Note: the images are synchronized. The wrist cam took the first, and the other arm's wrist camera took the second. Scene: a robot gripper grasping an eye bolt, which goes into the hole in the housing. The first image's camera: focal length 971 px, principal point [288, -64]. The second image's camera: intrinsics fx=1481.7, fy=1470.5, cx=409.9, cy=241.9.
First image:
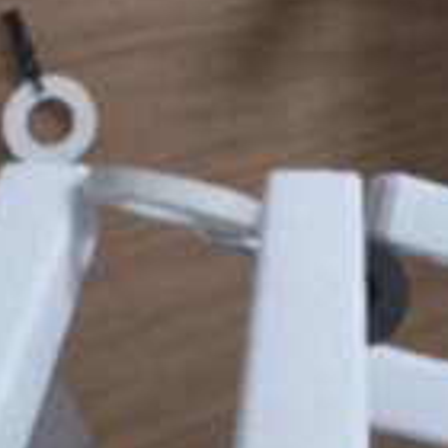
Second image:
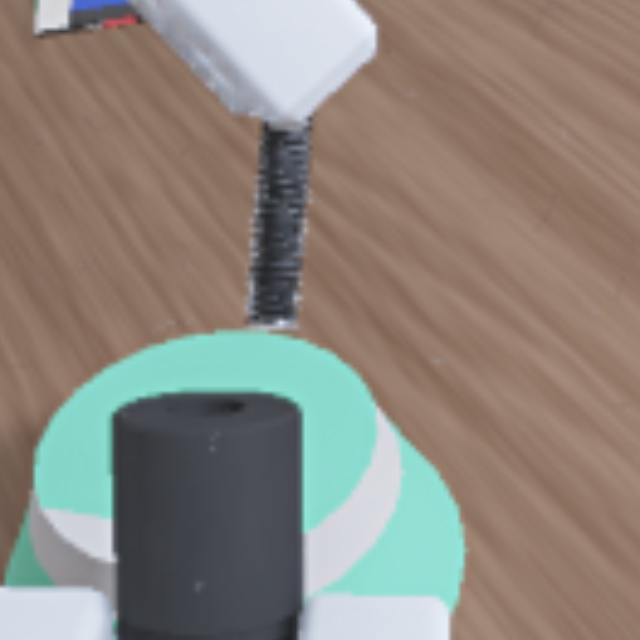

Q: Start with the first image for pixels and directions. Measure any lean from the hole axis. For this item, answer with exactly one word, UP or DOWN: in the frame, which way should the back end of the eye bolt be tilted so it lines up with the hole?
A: DOWN

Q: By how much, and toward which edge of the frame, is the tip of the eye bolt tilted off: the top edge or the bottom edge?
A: 7.4° toward the bottom edge

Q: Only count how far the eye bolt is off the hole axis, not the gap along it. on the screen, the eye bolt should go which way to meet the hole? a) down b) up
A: a

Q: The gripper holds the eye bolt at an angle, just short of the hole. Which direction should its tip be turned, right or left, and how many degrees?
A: Left, 13.7 degrees

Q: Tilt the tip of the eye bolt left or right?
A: Left

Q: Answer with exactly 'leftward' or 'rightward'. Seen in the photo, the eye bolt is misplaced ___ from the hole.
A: leftward

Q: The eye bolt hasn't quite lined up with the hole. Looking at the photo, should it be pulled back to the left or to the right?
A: It should be pulled back to the right.

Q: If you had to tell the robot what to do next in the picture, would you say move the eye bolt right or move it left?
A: I'd say move it right.
